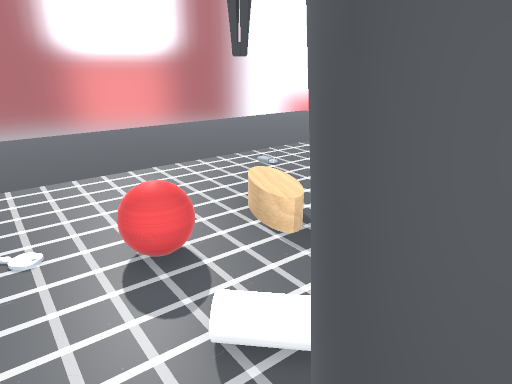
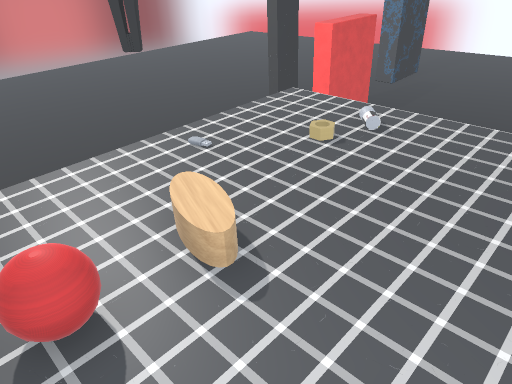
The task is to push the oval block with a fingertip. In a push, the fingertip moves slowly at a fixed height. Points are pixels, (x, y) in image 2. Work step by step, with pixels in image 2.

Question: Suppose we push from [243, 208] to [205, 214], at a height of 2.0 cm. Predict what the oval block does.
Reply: Center of mass: [202, 214]
The line of the push goes through the center of mass.
That leaves almost no lever to turn it.
Answer: It slides along with almost no turn.
